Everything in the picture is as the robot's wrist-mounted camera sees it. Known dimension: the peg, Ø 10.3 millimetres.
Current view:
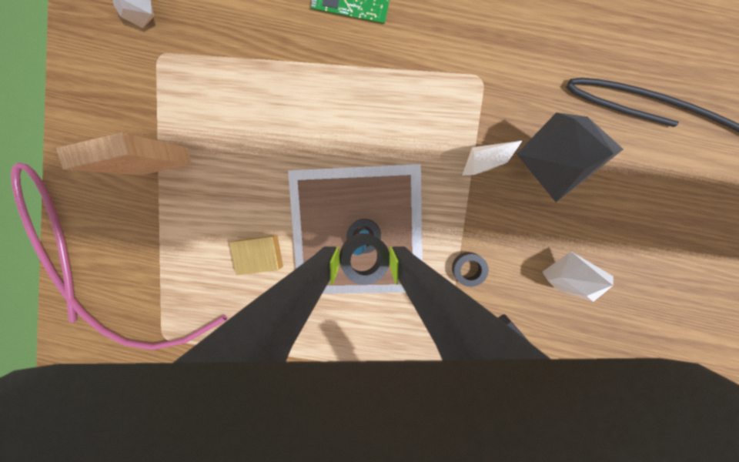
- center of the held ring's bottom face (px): [362, 256]
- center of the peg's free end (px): [356, 248]
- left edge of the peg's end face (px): [351, 248]
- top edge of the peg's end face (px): [356, 243]
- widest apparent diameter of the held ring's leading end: 48 px
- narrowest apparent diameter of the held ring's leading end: 45 px
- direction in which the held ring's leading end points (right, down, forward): [-0.23, -0.14, 0.96]
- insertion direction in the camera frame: [0.06, -0.14, 0.99]
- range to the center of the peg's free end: 18.4 cm
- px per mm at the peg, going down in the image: 1.4
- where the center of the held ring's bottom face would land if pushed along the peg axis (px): [364, 252]
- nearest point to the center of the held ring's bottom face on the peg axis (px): [354, 252]

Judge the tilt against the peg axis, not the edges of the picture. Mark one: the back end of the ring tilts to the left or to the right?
right

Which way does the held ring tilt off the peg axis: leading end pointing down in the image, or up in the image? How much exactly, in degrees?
up, 1°

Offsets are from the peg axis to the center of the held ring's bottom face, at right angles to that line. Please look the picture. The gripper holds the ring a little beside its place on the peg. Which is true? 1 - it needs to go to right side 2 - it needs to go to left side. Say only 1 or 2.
2

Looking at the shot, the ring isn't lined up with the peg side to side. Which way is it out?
Right

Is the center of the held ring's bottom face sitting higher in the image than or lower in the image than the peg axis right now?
lower

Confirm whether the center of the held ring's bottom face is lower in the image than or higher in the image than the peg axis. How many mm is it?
lower, 2.3 mm
